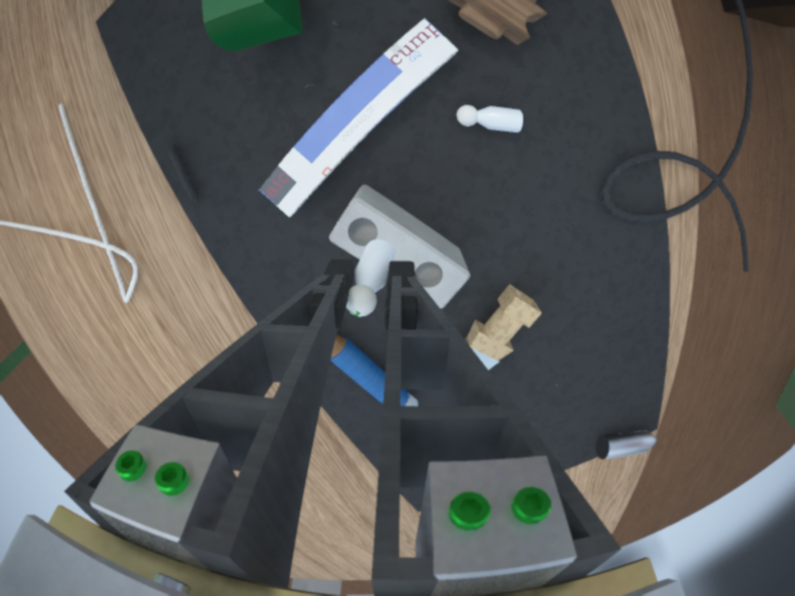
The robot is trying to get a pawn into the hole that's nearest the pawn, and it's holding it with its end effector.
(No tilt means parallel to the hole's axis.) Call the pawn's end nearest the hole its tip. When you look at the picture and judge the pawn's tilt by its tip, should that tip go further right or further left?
The tip should go further left.

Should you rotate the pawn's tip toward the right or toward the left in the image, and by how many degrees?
Toward the left, 7°

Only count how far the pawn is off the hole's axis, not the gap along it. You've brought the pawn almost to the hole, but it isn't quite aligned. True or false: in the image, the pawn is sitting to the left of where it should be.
False

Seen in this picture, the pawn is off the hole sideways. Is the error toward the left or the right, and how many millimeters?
Toward the right, 9.8 mm

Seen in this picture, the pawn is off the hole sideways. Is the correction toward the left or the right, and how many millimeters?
Toward the left, 9.8 mm

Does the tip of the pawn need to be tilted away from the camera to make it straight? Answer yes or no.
yes

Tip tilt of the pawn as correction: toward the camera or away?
As correction, the tip should be tilted 20° away from the camera.
